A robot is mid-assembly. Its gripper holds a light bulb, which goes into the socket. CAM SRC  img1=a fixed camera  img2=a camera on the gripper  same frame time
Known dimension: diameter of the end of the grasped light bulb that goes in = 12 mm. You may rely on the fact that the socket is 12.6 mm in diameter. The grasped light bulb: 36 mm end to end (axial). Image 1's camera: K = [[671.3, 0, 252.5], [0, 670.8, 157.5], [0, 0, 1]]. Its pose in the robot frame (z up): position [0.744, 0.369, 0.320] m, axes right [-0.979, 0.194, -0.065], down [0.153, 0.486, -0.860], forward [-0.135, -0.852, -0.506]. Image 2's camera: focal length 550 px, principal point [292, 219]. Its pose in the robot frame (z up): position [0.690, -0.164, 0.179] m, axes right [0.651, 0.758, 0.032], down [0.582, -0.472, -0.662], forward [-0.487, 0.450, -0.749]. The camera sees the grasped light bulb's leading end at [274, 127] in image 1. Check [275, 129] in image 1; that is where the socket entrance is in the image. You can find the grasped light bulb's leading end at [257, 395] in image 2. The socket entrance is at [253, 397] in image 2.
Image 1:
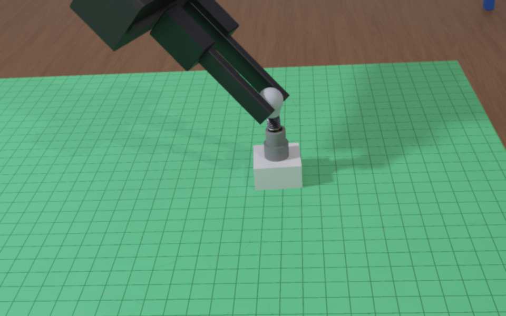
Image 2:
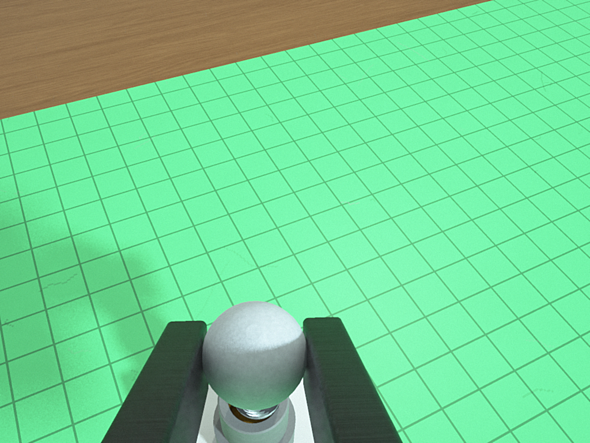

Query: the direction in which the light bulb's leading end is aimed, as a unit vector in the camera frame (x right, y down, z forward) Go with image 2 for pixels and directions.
[-0.03, 0.59, 0.81]
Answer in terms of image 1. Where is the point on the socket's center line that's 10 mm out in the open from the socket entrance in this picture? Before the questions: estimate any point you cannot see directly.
[274, 118]
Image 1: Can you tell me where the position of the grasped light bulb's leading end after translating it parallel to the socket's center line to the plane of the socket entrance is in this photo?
[274, 129]
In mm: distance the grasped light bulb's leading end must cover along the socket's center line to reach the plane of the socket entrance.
2 mm
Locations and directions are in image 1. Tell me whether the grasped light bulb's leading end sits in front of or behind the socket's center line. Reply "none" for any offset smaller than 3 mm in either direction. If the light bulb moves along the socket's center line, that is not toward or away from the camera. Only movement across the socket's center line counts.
none
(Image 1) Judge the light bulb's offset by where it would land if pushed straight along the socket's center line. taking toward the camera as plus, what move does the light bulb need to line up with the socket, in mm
-1 mm
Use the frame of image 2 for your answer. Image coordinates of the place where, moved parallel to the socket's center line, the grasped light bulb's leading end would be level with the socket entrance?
[257, 399]
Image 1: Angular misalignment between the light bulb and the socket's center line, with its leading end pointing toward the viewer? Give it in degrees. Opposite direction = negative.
2
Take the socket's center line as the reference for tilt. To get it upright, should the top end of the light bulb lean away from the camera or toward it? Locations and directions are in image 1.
toward
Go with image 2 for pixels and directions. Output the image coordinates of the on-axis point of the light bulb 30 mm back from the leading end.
[254, 345]
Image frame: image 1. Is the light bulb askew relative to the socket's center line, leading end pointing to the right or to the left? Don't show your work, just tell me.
right
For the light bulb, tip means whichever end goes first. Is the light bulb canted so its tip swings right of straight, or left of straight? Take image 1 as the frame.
Right
